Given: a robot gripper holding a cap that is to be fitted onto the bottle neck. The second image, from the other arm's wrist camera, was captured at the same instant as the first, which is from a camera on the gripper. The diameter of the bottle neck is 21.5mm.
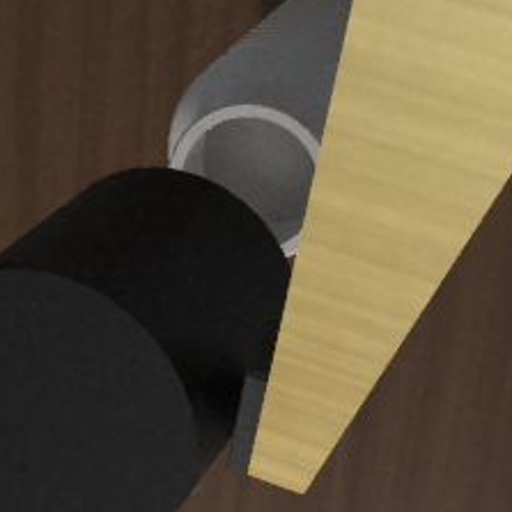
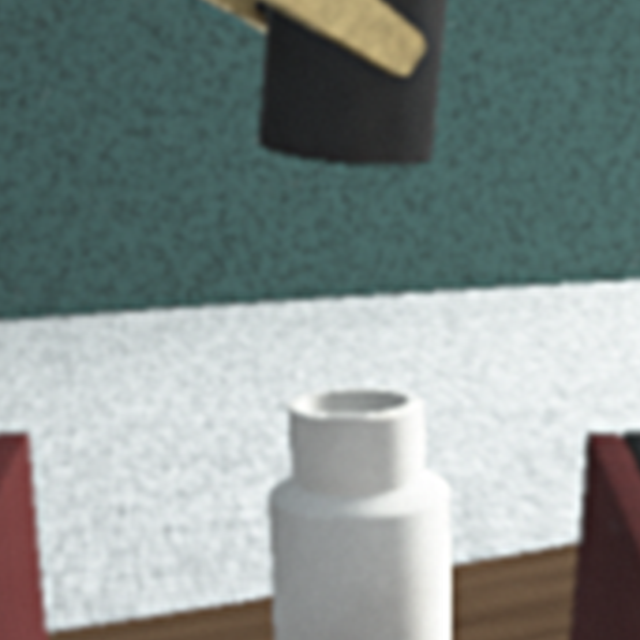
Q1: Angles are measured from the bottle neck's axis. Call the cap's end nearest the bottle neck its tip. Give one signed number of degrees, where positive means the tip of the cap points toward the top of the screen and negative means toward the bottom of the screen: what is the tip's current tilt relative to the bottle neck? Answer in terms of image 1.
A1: 3.8
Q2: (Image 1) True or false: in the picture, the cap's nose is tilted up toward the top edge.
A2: True
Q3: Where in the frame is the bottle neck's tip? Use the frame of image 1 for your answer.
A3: (249, 184)
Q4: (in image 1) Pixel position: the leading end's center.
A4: (169, 294)
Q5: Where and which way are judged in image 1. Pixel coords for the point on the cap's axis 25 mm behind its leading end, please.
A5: (57, 406)
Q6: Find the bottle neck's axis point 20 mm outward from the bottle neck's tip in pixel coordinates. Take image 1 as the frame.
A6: (212, 233)
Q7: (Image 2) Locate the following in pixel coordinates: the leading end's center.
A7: (344, 150)
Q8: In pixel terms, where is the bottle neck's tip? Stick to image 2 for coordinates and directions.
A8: (354, 401)
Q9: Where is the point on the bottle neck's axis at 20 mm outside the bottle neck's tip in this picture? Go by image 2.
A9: (350, 278)
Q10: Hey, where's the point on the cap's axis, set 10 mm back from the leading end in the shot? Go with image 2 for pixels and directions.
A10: (350, 86)
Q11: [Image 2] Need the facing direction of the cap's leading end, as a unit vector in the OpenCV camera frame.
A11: [-0.08, 0.94, 0.33]
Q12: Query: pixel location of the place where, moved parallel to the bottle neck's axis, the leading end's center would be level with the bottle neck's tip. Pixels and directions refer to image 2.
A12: (353, 401)
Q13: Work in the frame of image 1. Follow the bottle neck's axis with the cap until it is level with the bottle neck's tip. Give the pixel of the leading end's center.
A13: (250, 185)
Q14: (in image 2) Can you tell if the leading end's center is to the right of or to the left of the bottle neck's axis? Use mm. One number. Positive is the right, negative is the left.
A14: 0
